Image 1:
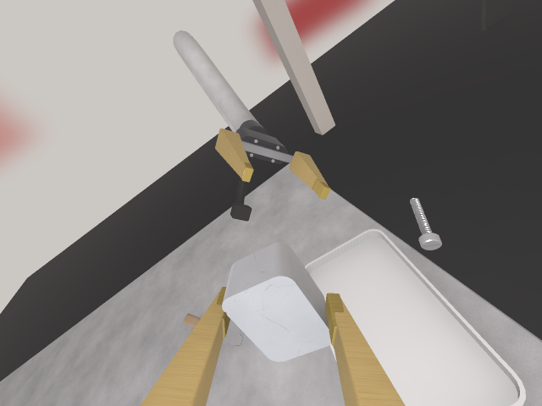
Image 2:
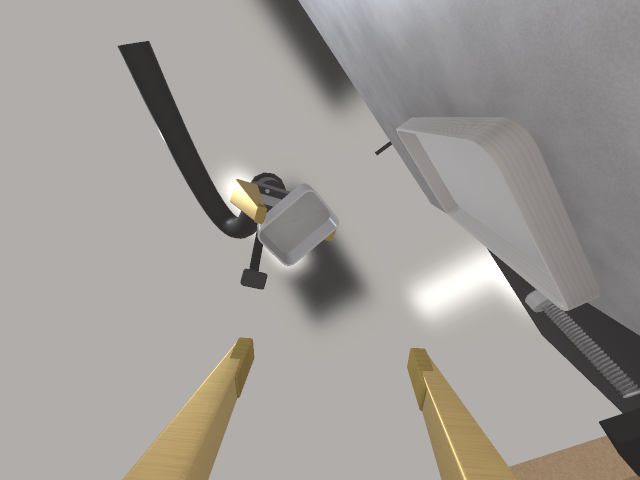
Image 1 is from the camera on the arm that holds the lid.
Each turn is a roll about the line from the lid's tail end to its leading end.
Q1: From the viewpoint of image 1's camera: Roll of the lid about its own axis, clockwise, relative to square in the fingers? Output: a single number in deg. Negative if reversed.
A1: -32

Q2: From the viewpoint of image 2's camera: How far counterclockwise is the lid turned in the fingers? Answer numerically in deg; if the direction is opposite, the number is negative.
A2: -32

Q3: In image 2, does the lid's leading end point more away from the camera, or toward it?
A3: toward

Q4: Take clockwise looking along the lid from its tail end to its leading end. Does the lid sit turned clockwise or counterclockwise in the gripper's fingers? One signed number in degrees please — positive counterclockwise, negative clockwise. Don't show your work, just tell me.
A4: 32

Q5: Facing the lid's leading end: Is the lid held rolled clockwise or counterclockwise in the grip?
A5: clockwise
